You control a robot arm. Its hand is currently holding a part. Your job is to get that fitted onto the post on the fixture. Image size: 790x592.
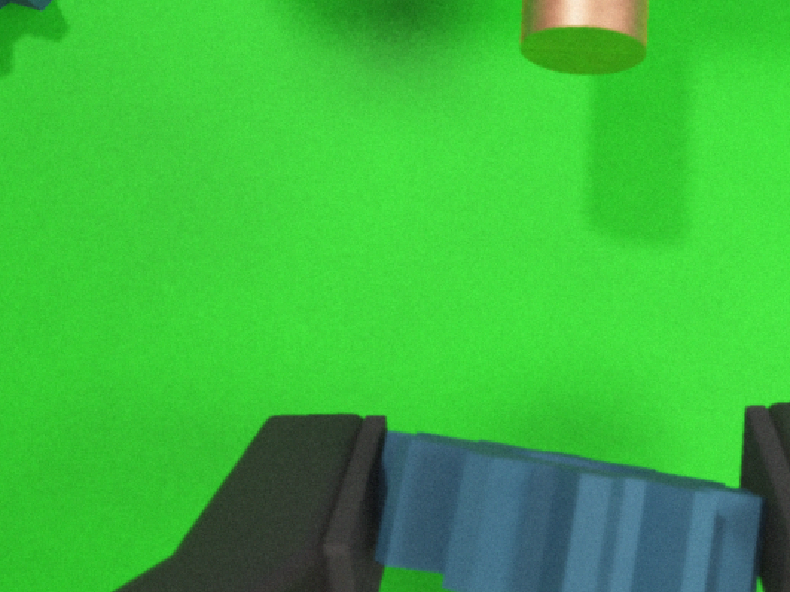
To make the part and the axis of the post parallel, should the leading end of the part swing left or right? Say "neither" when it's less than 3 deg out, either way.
Left

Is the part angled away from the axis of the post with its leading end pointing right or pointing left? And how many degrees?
Right, 7 deg

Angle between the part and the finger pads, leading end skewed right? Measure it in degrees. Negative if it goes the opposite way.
+11

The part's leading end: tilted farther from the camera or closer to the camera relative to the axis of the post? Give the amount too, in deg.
0 deg

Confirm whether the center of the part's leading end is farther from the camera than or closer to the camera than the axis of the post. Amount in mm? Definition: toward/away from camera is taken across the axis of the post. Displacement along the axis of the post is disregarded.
0 mm

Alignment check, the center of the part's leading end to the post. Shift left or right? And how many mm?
Left, 1 mm

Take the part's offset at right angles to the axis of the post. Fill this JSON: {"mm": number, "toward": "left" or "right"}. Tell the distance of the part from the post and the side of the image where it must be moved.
{"mm": 1, "toward": "left"}
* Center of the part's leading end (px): x=578, y=462
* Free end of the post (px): x=583, y=52
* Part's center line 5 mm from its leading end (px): x=567, y=525
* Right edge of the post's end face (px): x=646, y=54
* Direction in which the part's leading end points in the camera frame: [0.16, -0.97, 0.18]
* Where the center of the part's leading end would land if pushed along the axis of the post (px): x=595, y=53
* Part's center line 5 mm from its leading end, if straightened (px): x=575, y=526
